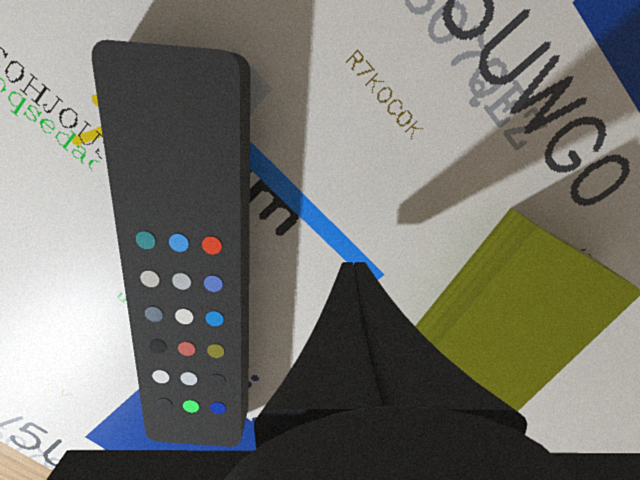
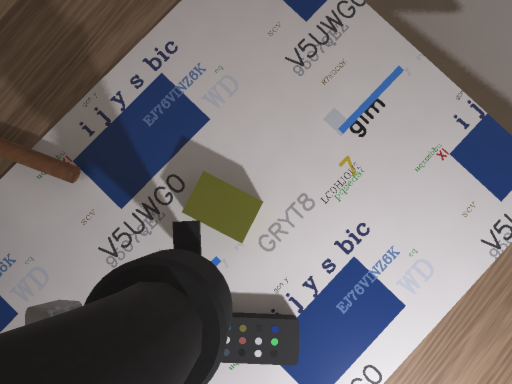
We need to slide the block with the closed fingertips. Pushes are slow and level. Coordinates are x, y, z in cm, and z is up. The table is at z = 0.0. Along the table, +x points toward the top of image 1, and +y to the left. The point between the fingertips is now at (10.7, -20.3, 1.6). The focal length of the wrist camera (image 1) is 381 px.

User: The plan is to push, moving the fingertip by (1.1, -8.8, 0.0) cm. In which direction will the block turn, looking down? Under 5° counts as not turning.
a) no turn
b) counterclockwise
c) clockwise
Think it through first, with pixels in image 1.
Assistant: The push goes from (353, 270) to (597, 245).
In image 1, it goes mostly right.
The center of mass is at (513, 313). Projected to the push's height, it's at (517, 318).
The push's line passes above the center of mass.
Pushing right, above the center of mass, turns it clockwise.
Answer: c

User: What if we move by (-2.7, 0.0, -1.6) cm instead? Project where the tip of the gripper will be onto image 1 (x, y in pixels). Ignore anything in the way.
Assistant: (348, 307)

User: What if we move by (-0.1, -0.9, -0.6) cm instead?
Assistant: (375, 265)

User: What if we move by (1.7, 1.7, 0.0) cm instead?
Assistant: (307, 227)
